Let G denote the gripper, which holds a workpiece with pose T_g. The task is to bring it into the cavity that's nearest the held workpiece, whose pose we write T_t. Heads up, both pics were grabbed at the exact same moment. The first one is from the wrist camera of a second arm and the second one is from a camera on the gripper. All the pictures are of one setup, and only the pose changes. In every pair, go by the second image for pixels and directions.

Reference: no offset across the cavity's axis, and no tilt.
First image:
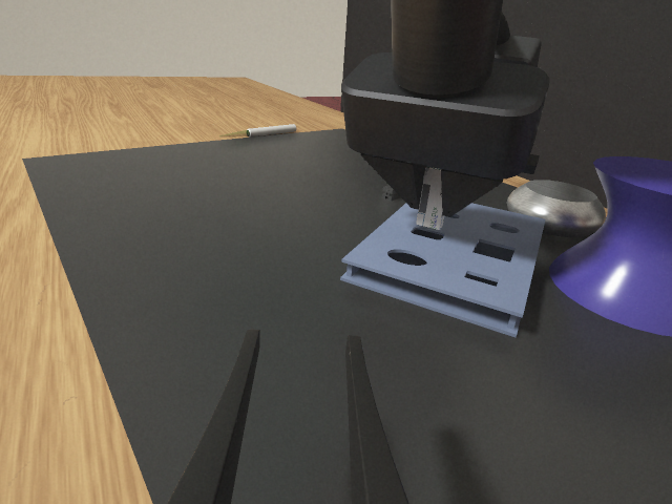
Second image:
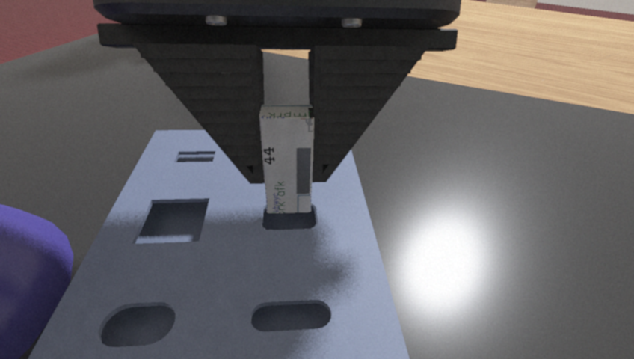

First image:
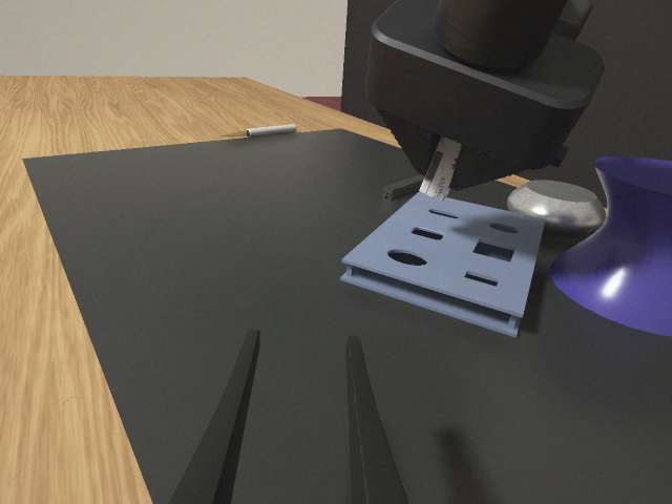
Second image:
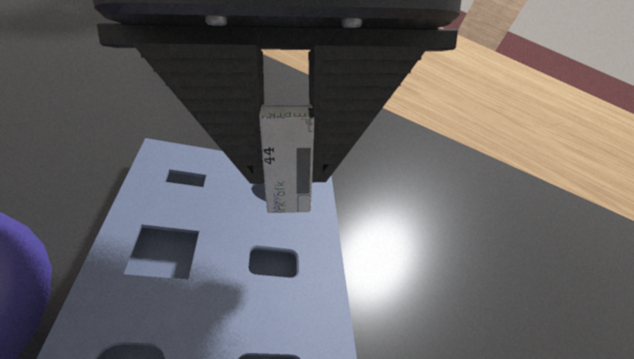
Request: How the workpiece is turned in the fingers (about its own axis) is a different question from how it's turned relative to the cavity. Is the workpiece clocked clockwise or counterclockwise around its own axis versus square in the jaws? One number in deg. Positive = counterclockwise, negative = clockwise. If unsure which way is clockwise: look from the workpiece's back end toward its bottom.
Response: 0

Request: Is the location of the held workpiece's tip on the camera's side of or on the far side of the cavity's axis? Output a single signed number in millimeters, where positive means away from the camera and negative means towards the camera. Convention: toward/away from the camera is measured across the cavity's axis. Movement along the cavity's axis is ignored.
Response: 5.6

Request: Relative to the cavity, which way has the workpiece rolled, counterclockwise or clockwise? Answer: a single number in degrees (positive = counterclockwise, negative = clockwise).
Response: 0

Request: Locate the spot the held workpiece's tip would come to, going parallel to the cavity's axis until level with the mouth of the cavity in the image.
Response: (274, 249)

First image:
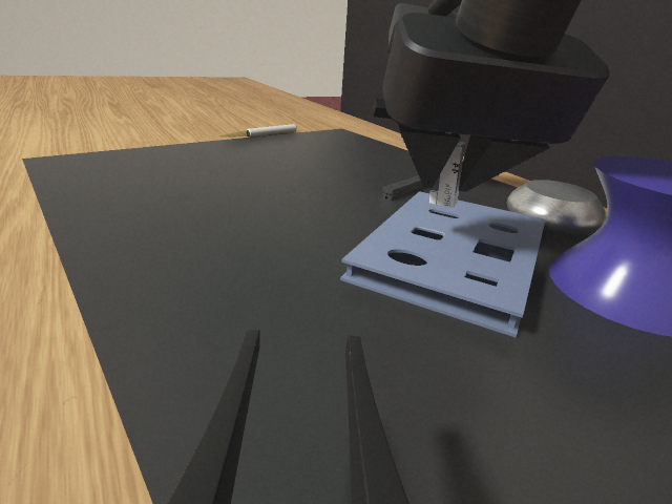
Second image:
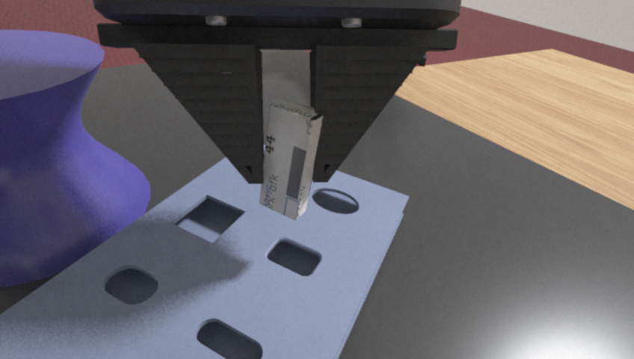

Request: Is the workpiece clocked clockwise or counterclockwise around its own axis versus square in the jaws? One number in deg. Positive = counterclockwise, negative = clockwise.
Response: -31

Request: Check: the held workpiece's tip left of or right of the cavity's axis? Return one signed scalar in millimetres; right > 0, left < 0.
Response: -5.1

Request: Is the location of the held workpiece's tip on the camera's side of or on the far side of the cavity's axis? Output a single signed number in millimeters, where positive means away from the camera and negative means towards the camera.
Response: 3.3

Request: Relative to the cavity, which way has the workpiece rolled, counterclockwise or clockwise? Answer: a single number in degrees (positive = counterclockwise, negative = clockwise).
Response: 0

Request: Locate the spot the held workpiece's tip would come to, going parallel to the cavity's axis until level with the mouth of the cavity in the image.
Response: (281, 248)

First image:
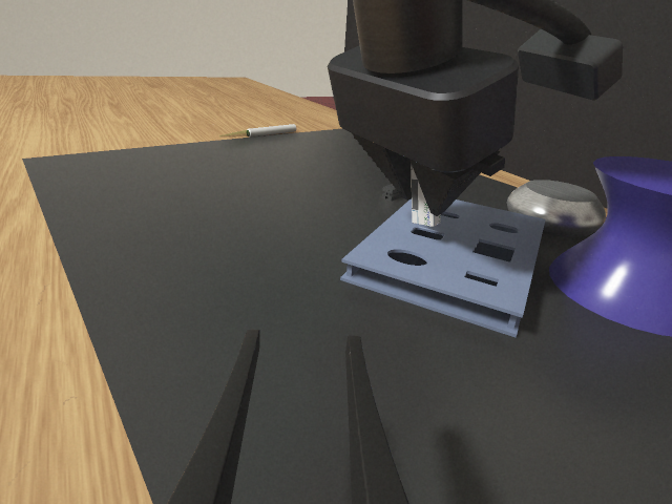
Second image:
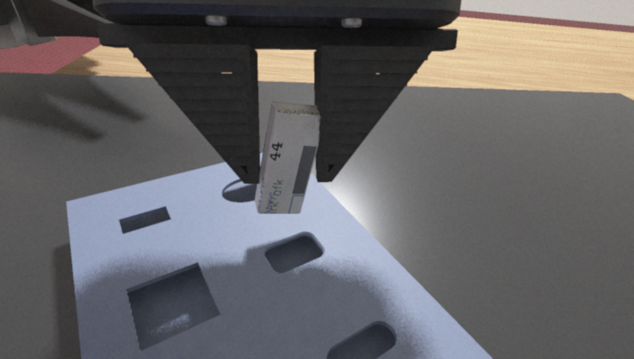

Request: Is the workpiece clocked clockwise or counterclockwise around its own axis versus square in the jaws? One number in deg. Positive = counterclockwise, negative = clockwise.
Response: 13

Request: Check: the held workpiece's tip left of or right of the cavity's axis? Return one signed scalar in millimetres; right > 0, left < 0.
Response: -6.5

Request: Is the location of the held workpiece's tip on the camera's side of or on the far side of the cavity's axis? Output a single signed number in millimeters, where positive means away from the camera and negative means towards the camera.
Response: 10.2

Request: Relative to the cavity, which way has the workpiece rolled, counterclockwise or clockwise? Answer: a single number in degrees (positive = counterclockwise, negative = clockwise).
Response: -16

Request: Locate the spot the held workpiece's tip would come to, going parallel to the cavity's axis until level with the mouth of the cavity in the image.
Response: (277, 229)
